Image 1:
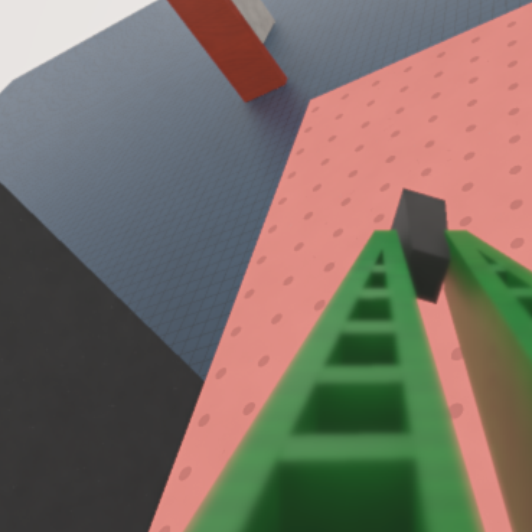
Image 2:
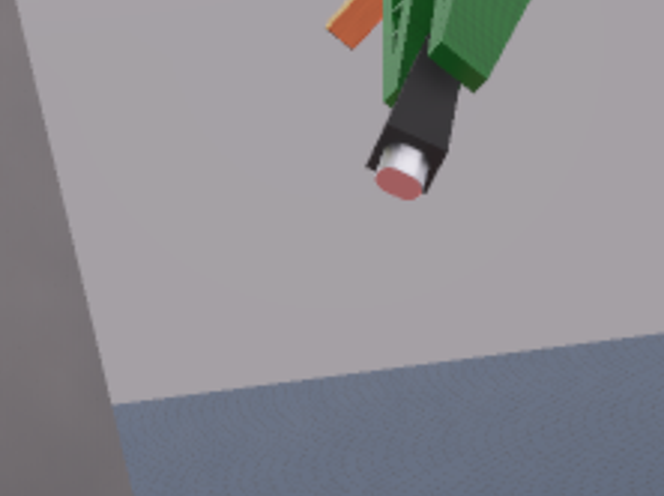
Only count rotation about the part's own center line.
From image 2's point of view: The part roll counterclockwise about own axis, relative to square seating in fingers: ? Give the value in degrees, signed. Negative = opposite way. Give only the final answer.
16
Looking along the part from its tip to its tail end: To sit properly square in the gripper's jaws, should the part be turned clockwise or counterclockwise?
Clockwise
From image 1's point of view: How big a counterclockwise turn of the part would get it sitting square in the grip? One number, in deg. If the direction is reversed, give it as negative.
16
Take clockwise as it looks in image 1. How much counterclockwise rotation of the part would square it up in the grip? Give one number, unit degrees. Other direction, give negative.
16
